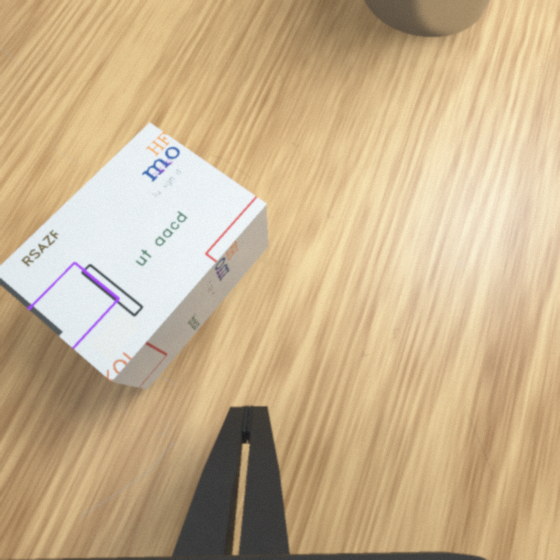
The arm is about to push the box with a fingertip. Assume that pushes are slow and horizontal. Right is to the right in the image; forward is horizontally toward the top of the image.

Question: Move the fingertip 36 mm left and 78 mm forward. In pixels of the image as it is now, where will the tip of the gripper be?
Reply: (169, 219)

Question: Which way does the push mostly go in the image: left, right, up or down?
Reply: up

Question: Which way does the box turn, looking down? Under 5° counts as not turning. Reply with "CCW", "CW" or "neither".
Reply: CCW

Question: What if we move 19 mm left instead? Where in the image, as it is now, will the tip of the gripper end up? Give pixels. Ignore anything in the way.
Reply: (198, 411)

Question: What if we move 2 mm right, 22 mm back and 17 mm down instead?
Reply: (256, 470)
